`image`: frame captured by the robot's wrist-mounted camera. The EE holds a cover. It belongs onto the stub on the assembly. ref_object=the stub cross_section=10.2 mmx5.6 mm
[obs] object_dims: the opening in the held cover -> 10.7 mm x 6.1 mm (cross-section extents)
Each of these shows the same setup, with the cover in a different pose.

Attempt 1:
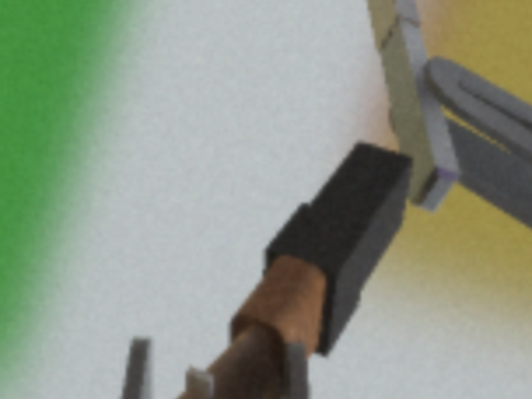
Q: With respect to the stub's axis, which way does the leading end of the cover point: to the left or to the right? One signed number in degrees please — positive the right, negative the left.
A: 24
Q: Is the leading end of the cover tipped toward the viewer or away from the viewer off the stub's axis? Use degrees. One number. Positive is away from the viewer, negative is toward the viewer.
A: 9
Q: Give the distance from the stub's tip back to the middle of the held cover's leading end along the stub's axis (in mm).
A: 2.6

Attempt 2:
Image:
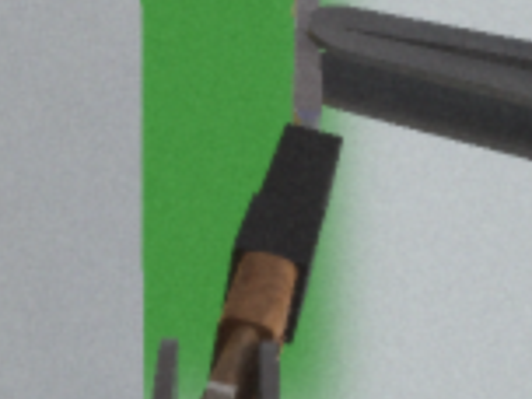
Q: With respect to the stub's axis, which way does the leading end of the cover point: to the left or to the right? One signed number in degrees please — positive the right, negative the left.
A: 10
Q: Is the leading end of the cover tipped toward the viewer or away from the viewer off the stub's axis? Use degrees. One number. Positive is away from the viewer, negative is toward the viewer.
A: 1
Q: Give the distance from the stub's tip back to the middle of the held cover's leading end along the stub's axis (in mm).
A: 15.3

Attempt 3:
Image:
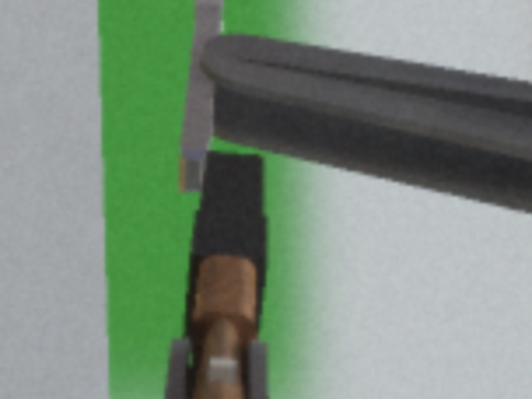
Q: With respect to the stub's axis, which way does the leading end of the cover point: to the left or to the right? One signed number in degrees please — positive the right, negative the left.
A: 1
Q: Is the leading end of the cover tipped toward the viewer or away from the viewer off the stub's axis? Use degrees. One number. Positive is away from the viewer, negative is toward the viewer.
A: 8
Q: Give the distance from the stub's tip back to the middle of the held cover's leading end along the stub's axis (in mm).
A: 3.6

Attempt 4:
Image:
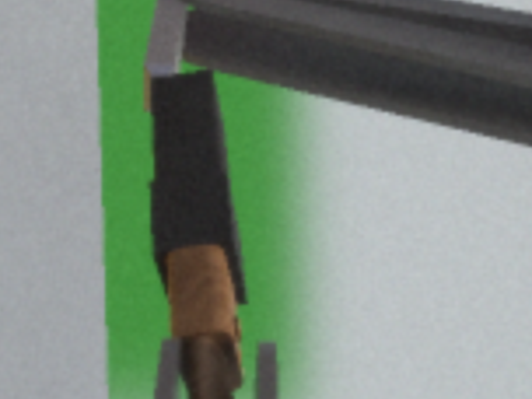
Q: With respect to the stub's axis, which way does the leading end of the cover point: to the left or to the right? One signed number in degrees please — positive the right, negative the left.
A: -8
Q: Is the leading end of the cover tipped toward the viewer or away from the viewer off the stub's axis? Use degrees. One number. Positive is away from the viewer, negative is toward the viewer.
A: -13
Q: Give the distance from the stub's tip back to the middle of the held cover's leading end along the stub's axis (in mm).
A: 5.3

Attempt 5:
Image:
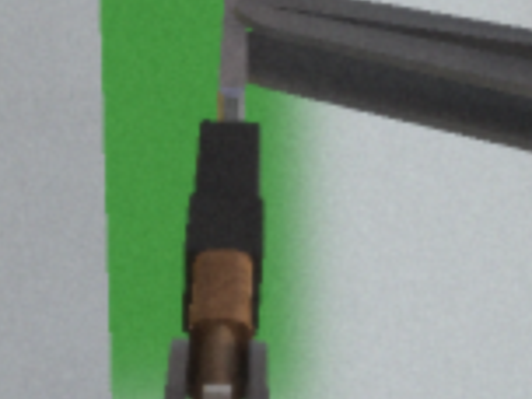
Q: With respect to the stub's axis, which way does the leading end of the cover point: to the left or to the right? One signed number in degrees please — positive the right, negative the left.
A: 0
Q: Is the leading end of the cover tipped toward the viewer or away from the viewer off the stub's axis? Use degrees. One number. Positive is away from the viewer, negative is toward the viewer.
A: 0
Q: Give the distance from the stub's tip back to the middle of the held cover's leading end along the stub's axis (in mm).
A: 15.0

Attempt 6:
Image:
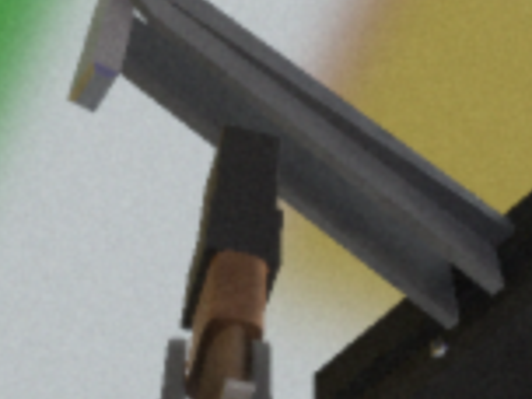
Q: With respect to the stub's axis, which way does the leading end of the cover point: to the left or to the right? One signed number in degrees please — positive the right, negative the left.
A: 2
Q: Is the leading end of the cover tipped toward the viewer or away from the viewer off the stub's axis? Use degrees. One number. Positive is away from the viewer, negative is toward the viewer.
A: 2
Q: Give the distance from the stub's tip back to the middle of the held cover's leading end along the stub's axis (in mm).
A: 0.6

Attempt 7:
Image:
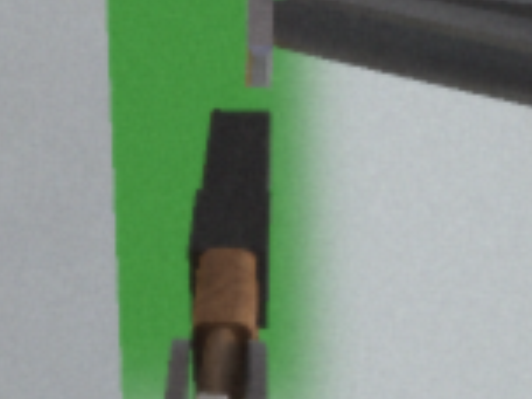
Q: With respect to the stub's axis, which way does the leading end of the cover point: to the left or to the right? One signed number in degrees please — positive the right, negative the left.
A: 2
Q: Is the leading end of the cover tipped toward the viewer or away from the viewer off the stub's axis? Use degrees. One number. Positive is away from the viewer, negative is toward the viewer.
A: -3
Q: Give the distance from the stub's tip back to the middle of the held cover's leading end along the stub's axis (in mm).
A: 26.5

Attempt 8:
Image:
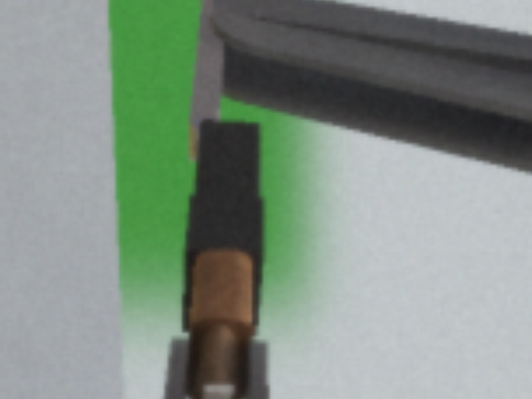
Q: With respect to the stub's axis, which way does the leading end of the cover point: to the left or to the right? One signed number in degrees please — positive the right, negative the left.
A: 0
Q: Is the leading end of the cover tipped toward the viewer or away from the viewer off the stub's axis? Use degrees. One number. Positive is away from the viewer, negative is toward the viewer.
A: 6
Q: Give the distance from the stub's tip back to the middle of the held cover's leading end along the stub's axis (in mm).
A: 2.5
